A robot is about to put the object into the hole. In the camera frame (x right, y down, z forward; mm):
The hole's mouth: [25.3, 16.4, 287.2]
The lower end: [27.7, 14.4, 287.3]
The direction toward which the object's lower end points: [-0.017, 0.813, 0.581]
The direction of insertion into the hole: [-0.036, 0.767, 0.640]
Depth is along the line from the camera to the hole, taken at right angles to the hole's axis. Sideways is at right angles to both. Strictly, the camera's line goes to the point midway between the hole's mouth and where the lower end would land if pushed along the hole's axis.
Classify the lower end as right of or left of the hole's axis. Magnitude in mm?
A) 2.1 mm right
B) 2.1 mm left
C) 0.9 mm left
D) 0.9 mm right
A
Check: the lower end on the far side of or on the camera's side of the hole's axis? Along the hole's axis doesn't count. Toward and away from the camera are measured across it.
far side
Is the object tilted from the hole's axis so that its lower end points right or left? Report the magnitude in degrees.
2° right
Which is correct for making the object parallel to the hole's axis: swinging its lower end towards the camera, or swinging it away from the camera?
away
